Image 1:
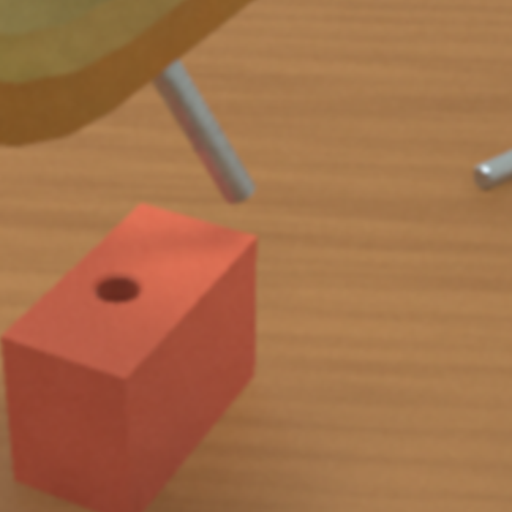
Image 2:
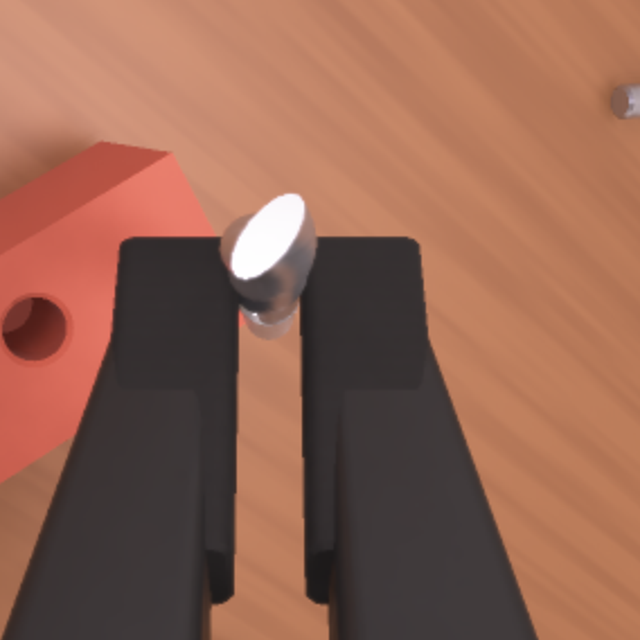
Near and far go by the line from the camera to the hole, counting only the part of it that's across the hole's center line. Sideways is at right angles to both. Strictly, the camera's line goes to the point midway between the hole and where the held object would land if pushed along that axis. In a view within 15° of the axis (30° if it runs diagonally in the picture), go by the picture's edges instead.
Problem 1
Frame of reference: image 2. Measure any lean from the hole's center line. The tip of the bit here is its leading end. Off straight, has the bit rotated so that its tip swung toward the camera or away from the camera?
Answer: Away from the camera
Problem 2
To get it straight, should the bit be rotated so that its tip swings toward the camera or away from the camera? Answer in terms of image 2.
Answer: Toward the camera
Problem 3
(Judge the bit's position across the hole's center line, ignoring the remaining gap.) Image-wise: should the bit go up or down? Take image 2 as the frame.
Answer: Down
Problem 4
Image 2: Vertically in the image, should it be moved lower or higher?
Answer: Lower
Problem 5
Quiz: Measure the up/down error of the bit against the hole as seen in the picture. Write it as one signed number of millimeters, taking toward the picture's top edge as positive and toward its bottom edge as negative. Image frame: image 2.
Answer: +17 mm
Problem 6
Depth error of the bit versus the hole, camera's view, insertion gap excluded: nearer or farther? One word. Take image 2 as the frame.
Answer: farther
